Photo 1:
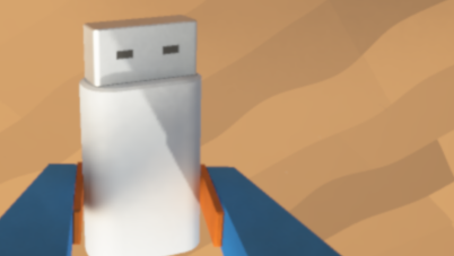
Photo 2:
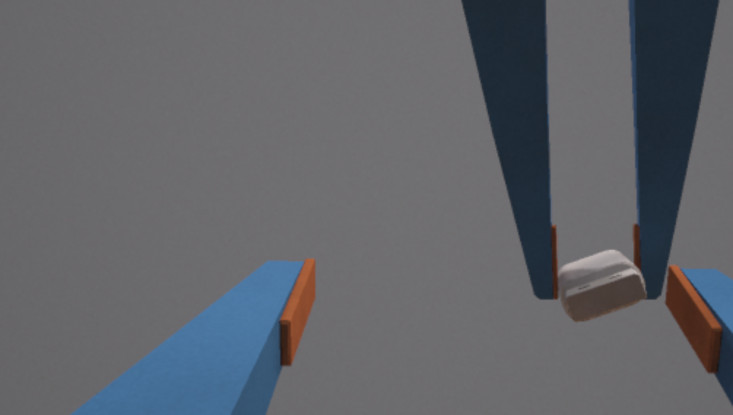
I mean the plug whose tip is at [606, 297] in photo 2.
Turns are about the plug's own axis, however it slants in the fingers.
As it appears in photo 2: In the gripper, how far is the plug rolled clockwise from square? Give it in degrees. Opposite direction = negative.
-19
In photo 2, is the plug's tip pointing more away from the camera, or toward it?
toward
